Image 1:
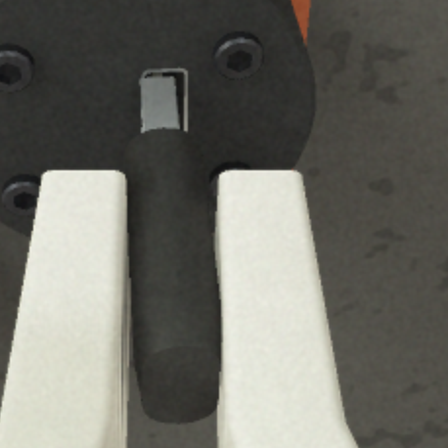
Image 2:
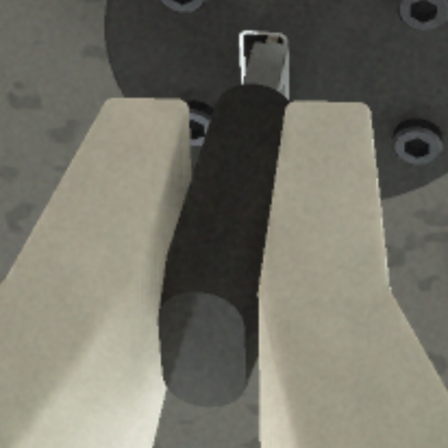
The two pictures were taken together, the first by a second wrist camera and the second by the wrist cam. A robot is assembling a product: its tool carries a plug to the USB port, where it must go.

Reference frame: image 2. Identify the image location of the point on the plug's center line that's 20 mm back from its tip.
(244, 188)

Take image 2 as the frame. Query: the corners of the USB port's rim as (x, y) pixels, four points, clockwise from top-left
(242, 33), (283, 36), (286, 112), (246, 109)

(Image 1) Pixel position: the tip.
(157, 109)

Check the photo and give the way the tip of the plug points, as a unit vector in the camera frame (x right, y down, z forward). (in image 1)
[-0.07, -0.71, 0.70]

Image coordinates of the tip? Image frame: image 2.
(272, 81)

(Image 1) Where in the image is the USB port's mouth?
(165, 109)

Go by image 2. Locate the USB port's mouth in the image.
(264, 73)

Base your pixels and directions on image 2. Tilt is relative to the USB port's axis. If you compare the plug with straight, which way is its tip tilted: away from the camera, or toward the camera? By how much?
Away from the camera, 5 degrees

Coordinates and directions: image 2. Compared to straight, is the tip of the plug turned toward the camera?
No

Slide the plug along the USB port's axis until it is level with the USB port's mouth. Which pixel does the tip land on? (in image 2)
(273, 77)

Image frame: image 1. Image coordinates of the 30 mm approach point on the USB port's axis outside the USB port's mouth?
(187, 275)

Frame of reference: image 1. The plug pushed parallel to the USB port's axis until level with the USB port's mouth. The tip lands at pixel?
(157, 106)

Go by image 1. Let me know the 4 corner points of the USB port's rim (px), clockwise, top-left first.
(144, 72), (184, 70), (184, 143), (146, 146)

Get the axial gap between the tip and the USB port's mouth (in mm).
1
